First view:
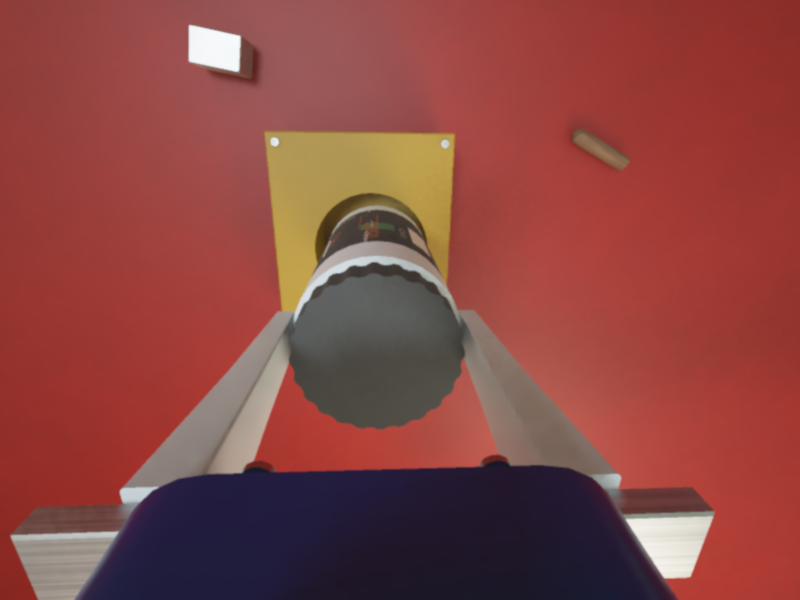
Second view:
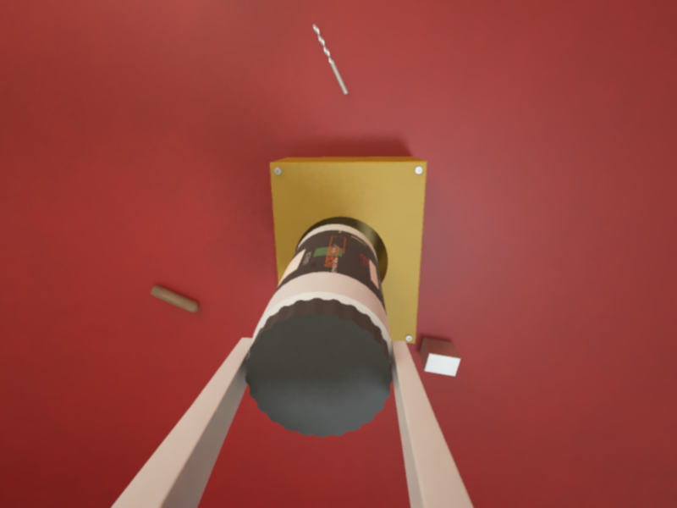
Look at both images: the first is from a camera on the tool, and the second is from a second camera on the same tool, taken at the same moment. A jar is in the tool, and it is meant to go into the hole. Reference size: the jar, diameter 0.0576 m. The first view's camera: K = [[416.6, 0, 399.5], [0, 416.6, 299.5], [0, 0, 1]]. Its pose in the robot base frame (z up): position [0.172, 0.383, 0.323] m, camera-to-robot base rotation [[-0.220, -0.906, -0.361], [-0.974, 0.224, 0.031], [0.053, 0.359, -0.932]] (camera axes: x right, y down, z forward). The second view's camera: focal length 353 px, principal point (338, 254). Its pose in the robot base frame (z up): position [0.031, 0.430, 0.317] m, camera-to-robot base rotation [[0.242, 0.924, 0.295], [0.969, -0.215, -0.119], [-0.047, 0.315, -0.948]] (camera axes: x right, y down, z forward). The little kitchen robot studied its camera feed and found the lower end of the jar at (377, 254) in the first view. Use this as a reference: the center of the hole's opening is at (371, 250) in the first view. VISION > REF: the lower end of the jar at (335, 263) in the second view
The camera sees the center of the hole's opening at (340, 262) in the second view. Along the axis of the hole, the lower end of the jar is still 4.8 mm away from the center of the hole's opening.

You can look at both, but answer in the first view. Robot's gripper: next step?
It's lined up and straight, so push it straight in.
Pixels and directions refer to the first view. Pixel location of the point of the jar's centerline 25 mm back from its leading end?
(377, 266)
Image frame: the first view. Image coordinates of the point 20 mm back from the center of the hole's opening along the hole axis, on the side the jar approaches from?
(371, 259)
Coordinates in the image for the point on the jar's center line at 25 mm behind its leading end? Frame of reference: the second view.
(333, 276)
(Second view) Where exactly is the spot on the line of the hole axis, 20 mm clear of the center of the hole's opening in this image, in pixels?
(339, 272)
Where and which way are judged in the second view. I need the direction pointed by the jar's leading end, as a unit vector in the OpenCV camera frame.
[0.05, -0.32, 0.95]
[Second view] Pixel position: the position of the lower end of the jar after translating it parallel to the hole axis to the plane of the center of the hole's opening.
(336, 261)
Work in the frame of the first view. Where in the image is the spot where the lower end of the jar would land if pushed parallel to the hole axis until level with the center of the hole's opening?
(377, 252)
